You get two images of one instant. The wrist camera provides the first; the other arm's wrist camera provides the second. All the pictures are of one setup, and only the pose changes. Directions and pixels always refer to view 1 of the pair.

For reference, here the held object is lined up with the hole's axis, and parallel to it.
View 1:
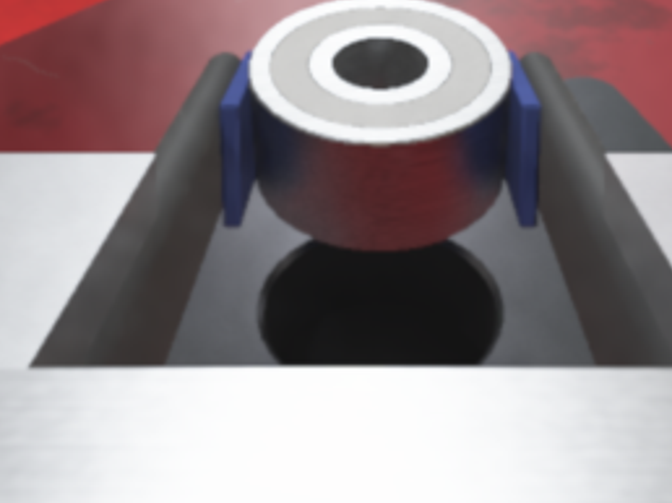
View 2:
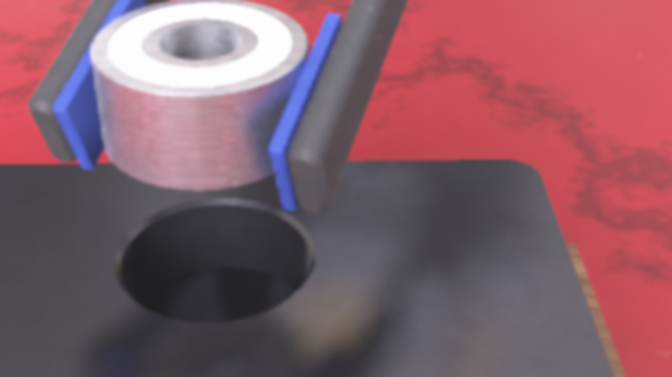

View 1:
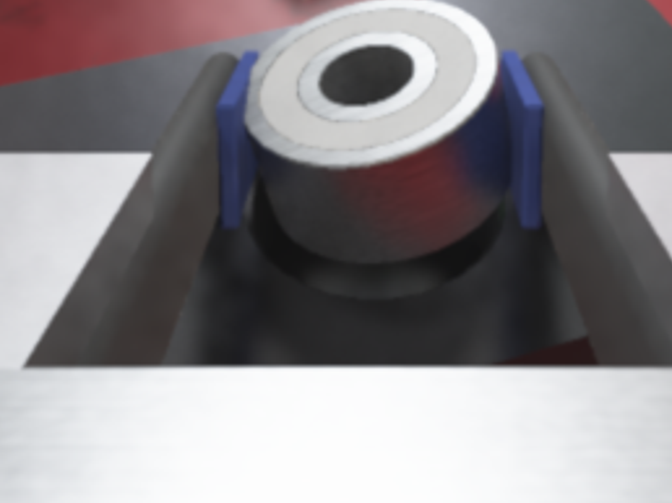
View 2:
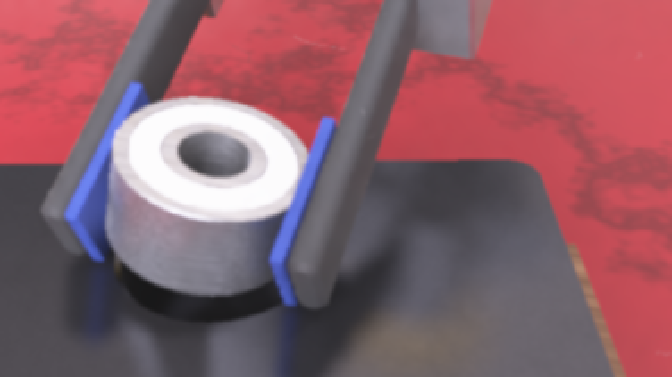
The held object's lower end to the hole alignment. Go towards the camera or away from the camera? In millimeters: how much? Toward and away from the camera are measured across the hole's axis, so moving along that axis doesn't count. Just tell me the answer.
0 mm

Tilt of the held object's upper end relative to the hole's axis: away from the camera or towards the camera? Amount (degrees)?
0°

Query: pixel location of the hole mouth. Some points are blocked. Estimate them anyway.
(374, 198)

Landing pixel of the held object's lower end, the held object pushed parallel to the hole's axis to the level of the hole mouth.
(391, 199)

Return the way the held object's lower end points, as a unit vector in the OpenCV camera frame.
[0.20, 0.80, 0.57]

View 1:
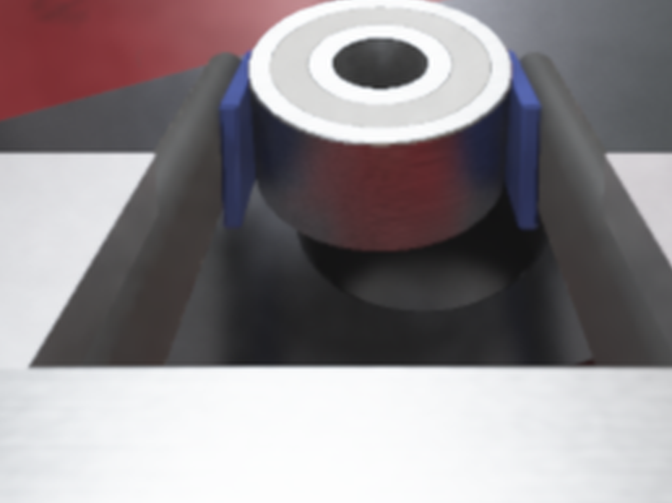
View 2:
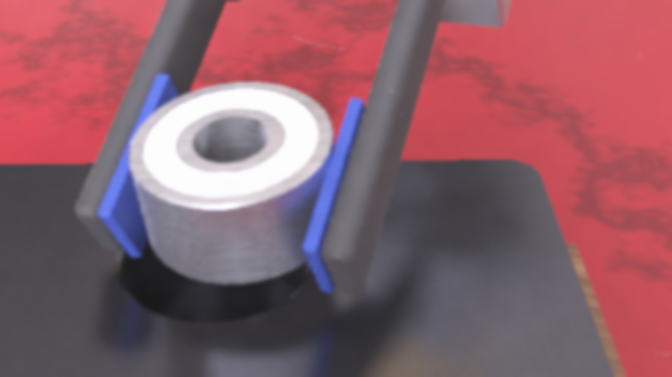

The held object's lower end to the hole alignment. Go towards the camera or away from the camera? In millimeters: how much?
Away, 1 mm

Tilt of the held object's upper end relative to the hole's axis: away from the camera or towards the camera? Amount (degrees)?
Away, 7°

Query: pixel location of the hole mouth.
(423, 208)

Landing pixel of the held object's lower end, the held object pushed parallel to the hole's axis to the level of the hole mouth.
(383, 214)

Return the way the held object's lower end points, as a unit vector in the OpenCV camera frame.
[0.00, 0.85, 0.52]

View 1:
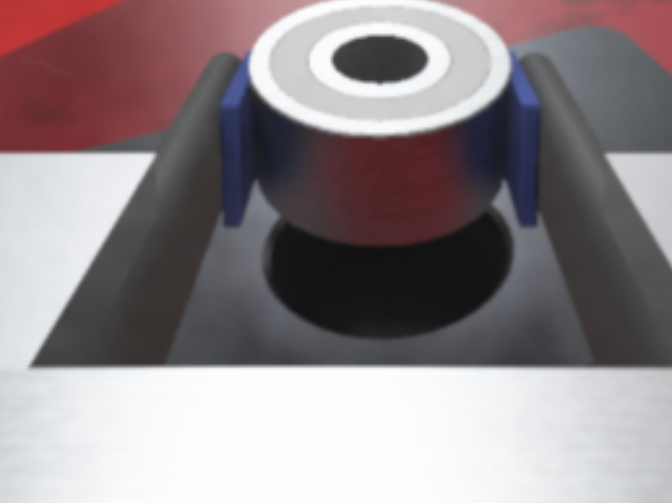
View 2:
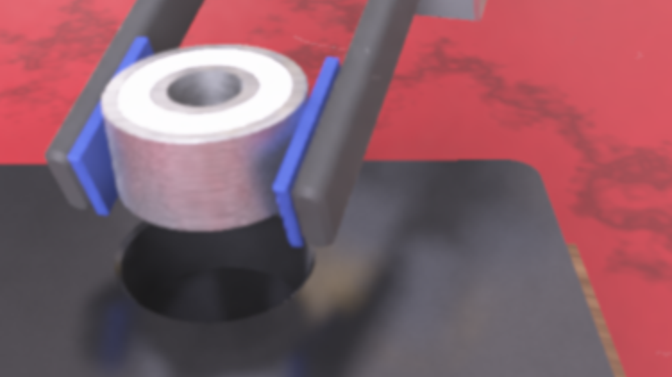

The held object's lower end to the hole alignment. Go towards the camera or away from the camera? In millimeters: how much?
Away, 2 mm

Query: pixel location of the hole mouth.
(387, 247)

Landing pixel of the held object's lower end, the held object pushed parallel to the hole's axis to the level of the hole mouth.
(387, 257)

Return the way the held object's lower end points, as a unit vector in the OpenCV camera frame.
[0.00, 0.87, 0.49]

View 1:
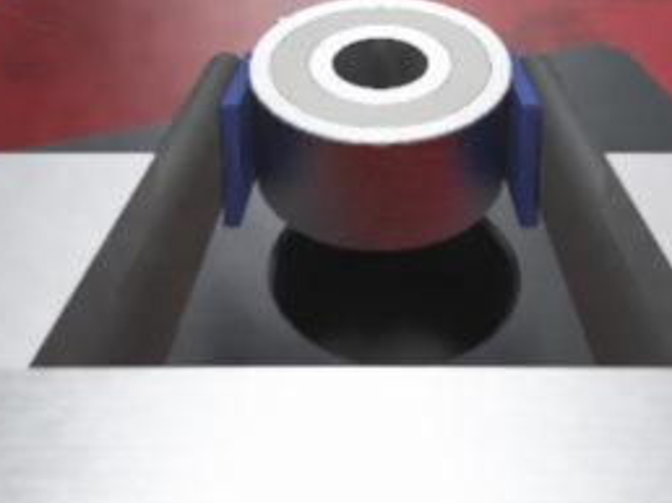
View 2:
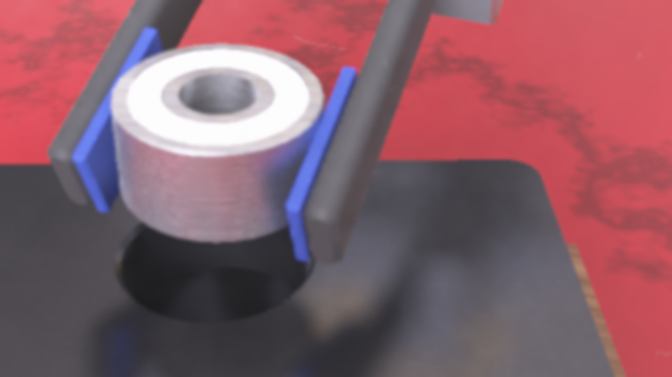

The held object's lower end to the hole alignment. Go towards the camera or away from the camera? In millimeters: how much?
Towards, 1 mm

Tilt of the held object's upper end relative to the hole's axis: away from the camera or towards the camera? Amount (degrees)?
Away, 1°

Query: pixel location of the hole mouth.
(394, 268)

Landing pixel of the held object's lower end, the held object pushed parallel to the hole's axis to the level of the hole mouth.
(375, 262)

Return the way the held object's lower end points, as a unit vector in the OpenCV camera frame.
[0.00, 0.85, 0.52]
